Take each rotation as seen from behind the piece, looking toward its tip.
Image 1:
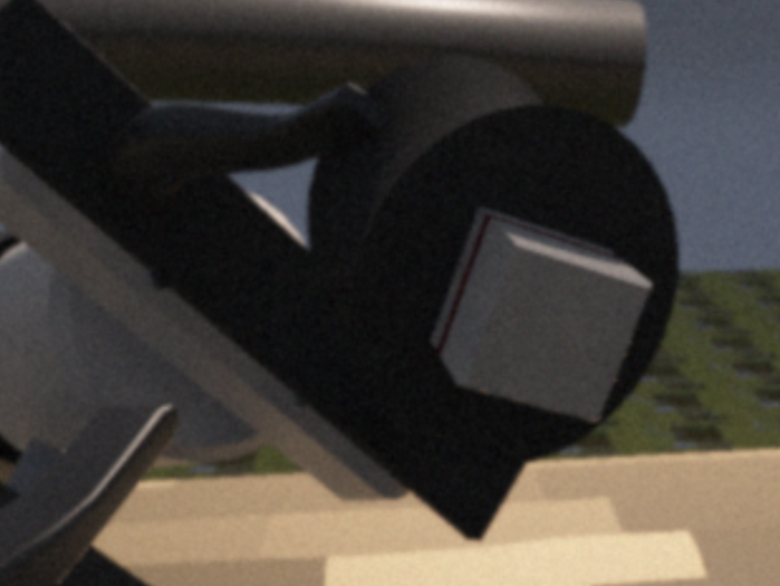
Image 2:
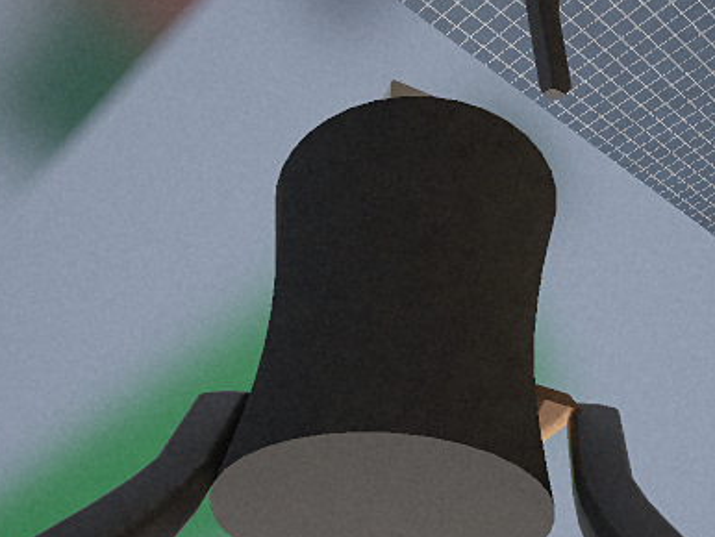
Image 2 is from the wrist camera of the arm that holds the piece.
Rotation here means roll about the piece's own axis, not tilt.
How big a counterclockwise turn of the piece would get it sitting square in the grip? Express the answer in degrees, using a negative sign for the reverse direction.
27
